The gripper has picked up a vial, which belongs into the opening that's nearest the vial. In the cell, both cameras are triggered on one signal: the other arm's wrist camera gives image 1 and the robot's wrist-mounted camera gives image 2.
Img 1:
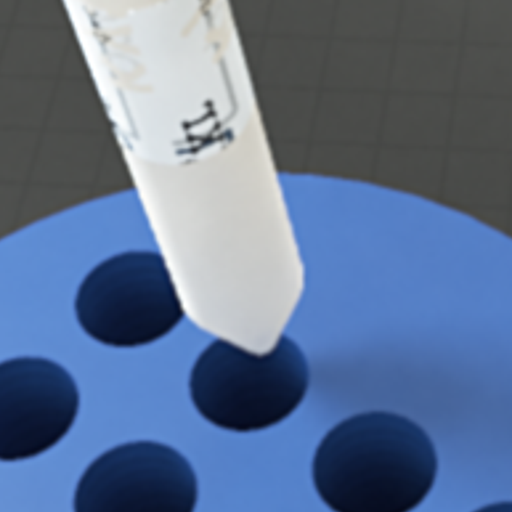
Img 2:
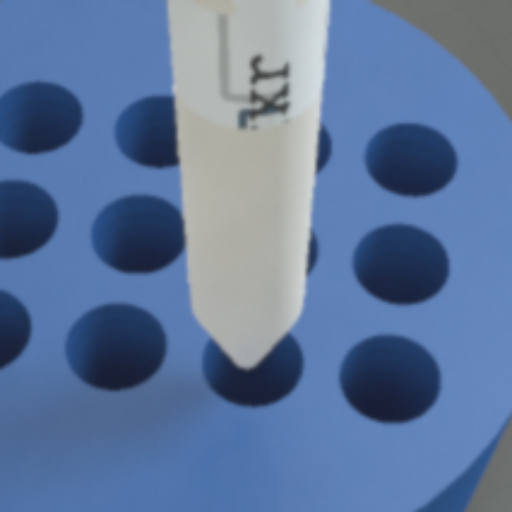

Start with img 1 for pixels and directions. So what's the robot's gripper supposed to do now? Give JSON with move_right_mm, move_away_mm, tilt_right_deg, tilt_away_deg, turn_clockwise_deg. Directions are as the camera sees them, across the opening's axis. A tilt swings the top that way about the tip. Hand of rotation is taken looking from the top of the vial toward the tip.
{"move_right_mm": -3.2, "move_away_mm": -1.5, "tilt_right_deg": 2, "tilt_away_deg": 1, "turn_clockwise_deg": 0}
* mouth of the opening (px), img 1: (249, 379)
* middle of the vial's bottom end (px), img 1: (261, 340)
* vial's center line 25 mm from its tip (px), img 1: (230, 249)
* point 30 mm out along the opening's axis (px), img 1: (218, 266)
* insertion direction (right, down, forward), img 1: [0.08, 0.60, 0.80]
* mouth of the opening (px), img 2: (252, 362)
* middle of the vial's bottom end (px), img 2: (246, 356)
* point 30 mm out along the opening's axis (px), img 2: (252, 254)
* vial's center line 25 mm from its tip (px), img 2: (247, 258)
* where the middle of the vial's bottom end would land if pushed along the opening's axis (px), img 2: (246, 378)
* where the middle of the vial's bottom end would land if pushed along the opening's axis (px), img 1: (267, 365)
